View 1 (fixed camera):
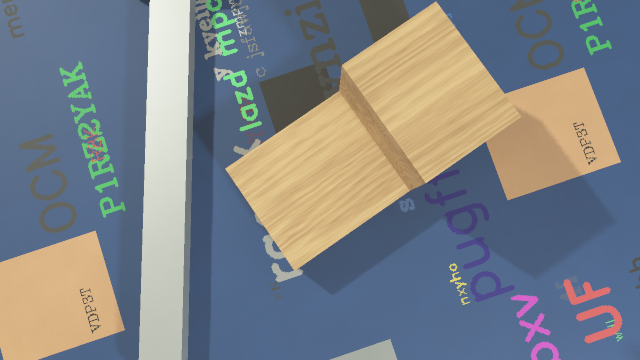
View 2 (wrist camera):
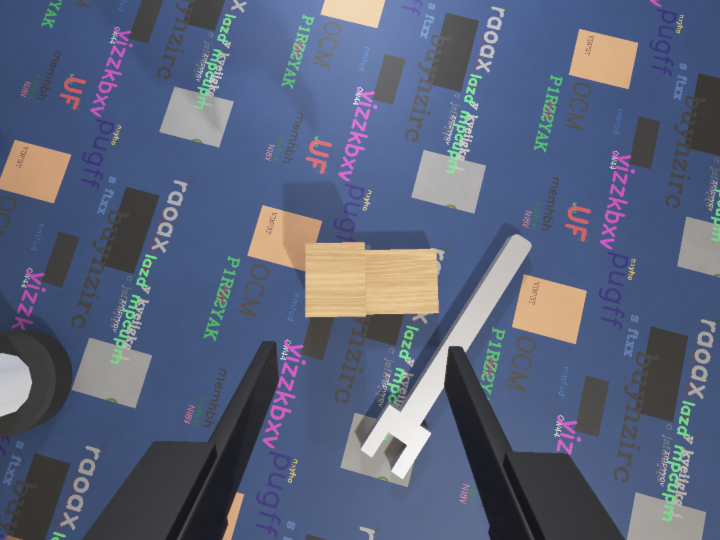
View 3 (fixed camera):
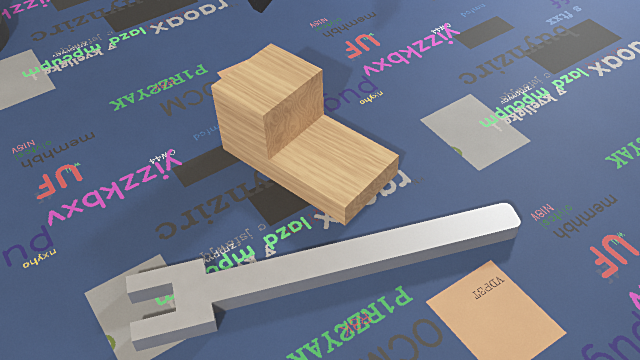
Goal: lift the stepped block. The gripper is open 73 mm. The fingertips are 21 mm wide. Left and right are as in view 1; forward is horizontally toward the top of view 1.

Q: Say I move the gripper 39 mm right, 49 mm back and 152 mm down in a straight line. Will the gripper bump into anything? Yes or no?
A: Yes
